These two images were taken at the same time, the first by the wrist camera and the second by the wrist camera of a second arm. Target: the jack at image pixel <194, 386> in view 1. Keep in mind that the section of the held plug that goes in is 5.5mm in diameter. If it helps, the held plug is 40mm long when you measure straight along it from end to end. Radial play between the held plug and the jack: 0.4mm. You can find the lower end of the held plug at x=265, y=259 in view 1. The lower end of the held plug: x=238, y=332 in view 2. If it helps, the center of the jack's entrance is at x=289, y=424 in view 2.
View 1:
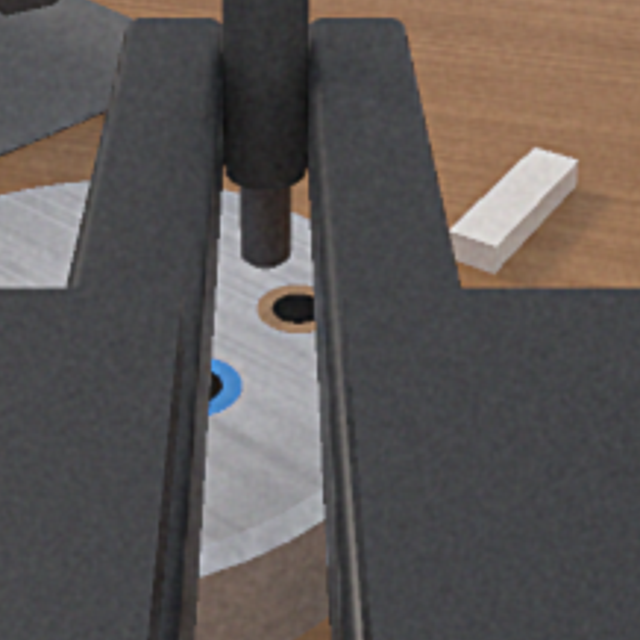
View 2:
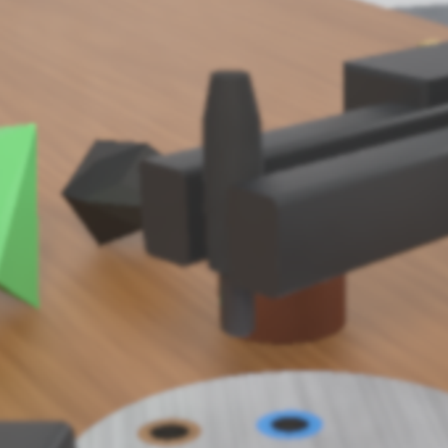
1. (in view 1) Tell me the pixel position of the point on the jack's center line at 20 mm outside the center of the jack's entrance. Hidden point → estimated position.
x=190, y=228
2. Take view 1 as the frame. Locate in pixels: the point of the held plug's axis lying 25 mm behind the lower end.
x=265, y=47
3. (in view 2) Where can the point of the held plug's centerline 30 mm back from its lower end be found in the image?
x=232, y=142
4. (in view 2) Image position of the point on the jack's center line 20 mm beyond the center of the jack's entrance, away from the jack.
x=288, y=305
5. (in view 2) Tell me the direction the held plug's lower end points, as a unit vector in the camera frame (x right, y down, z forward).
[-0.04, 0.91, 0.42]
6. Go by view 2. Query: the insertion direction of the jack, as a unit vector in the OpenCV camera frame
[-0.04, 0.91, 0.42]
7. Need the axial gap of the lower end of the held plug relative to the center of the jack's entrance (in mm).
14 mm
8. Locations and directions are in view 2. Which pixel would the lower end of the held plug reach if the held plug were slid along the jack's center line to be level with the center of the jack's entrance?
x=241, y=416
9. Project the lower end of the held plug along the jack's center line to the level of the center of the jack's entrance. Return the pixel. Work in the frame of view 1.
x=265, y=368
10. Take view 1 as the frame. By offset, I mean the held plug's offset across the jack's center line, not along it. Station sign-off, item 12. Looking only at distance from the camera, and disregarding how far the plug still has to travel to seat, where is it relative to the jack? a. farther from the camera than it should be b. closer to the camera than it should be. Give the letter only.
a
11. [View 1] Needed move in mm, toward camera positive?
3 mm
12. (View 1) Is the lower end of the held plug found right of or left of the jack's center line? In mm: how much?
Right, 8 mm
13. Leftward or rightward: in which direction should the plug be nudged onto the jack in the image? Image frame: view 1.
Leftward
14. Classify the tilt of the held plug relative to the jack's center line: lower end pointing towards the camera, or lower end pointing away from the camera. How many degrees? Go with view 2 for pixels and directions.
0°
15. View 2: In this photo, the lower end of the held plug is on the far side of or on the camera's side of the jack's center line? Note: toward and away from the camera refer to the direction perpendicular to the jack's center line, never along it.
Far side
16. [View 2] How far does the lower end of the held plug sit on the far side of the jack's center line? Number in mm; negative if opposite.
4
